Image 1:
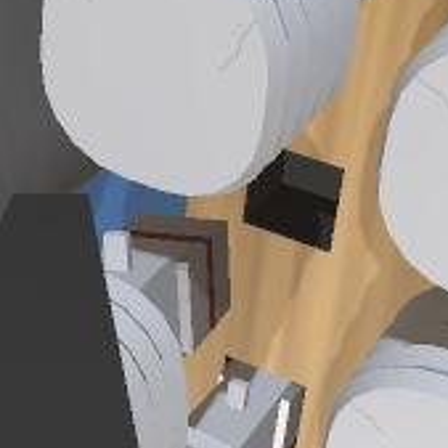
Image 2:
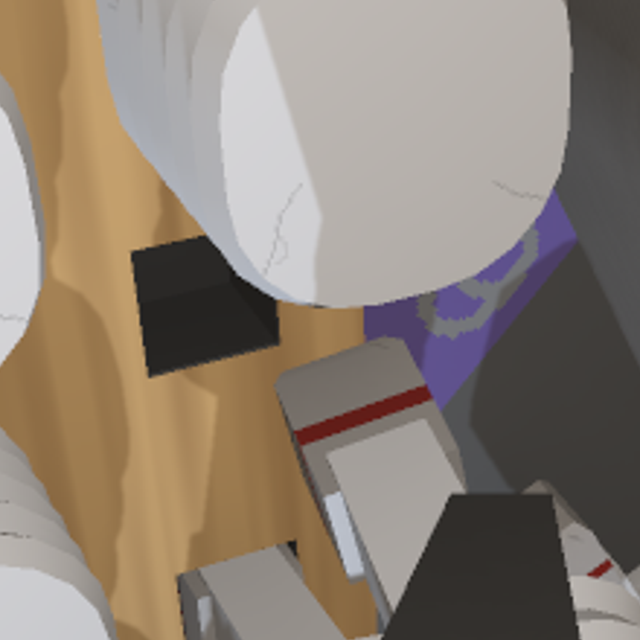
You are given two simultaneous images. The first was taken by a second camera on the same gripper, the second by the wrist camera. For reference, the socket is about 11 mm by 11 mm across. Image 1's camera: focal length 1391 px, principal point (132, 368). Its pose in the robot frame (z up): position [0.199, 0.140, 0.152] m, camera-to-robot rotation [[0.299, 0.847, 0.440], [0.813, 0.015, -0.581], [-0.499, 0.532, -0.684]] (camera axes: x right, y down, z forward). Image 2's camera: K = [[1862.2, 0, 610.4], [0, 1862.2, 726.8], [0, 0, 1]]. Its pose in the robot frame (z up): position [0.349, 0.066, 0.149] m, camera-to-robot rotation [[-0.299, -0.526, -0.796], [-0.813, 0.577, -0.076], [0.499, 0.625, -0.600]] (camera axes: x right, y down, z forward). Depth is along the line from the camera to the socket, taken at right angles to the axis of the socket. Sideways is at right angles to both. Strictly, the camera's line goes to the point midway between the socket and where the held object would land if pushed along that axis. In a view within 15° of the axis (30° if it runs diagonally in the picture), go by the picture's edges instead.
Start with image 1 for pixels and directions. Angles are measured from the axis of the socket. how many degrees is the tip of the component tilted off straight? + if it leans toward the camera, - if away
-11°

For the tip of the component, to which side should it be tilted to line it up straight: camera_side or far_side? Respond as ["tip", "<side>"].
["tip", "camera_side"]
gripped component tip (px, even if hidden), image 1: (192, 253)
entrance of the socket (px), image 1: (291, 196)
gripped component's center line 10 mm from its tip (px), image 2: (387, 484)
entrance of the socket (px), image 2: (208, 300)

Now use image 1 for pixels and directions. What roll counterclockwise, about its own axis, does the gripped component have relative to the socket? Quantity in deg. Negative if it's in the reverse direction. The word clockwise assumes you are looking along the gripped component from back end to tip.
12

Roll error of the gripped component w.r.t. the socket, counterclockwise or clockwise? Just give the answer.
counterclockwise

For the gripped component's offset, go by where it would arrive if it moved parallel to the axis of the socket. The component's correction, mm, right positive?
3.6 mm

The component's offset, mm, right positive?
-3.6 mm

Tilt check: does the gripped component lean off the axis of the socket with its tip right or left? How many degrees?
1° left

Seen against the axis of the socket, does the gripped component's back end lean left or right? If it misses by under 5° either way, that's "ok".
ok
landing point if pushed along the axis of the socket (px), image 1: (258, 186)
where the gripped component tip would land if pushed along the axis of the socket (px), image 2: (258, 285)
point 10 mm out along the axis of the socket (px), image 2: (257, 364)
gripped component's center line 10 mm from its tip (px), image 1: (157, 289)

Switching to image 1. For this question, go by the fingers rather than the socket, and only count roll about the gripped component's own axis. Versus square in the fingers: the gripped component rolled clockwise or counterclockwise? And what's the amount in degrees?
10° counterclockwise
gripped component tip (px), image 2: (343, 391)
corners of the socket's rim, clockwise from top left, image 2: (132, 253), (268, 222), (278, 343), (149, 375)

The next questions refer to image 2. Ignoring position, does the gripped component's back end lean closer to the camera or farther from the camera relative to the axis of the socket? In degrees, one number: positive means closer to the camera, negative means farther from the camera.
-5

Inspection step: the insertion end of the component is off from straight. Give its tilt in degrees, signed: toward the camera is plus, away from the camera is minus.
5°

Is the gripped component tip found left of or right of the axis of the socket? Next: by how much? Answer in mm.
3.9 mm right

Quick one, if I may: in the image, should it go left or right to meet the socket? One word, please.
left

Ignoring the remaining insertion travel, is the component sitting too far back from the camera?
Yes.

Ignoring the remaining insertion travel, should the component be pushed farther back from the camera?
No.
